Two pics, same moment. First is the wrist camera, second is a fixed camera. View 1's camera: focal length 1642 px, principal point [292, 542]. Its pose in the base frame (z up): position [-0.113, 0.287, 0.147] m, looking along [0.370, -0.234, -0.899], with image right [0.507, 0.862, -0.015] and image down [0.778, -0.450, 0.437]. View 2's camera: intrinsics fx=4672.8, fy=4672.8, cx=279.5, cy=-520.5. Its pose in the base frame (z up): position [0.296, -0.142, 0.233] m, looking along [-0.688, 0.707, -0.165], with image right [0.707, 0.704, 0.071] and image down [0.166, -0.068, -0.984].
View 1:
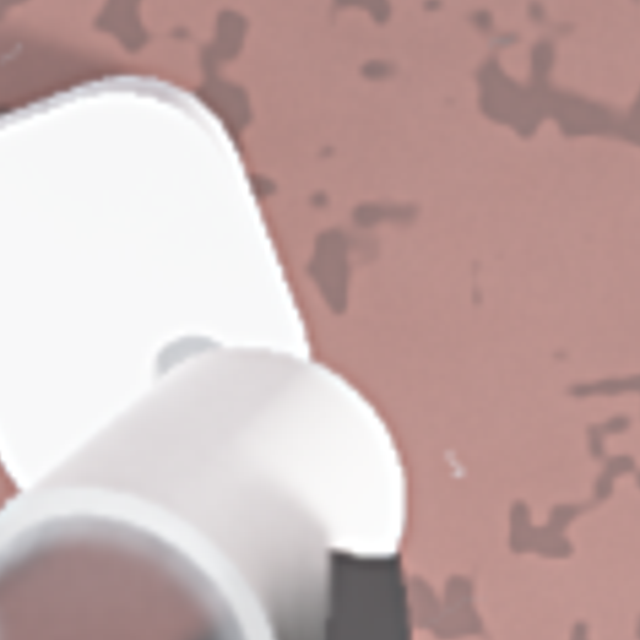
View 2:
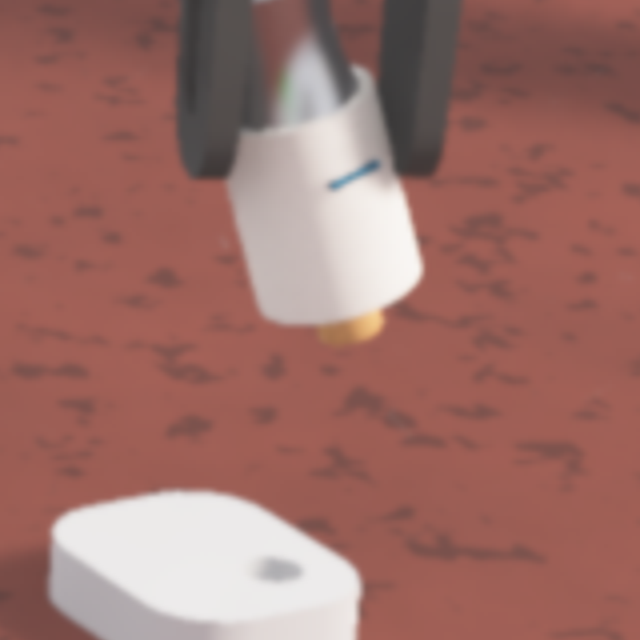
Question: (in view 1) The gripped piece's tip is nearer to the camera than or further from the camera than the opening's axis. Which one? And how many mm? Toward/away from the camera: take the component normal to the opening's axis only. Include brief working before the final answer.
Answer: View 1: tip at [290, 452], opening at [194, 376]
View 2: tip at [350, 330], opening at [272, 569]
Let g be the gap along the axis, d the offset away from view 1's camera, and s the offset to the right in view 1
s ≈ 8.4 mm
In view 1 it looks 4.0 mm out along the axis: 0.35 g + 0.93 d - 0.08 s = 4.0
In view 2 it looks 29.1 mm out along the axis: 0.92 g - 0.38 d + 0.06 s = 29.1
Solving: g = 28.7 mm, d = -5.8 mm
Final answer: 5.8 mm nearer

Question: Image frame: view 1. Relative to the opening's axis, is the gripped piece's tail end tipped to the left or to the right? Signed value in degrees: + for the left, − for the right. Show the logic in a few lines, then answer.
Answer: Tip at [290, 452]
20 mm back along its center line: [185, 569]
If it were straight, that would be at [285, 578]
The difference has a component of 100.1 px to the left
At about 16.15 px/mm, that's 100.1 / 16.15 = 6.2 mm
Its tail end leans asin(6.2 / 20) = 18° that way, so its tip points to the right
Final answer: +18

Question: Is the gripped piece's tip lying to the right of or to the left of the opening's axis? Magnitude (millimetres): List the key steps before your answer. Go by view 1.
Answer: Tip at [290, 452], opening at [194, 376]
Gap along the axis ≈ 28.6 mm
Pushed straight in, it lands at [295, 326]
Its miss has a component of 94.3 px to the right
Scale that way ≈ 11.25 px/mm
Offset = 94.3 / 11.25 = 8.4 mm
Final answer: 8.4 mm right
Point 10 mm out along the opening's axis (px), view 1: [186, 418]
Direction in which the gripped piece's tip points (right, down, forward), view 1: [0.33, -0.41, 0.85]
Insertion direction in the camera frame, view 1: [0.02, -0.44, 0.90]
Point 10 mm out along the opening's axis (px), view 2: [278, 492]
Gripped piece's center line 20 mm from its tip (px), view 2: [312, 182]
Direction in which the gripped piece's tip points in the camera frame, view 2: [0.23, 0.94, 0.24]
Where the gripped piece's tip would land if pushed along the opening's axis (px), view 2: [333, 551]
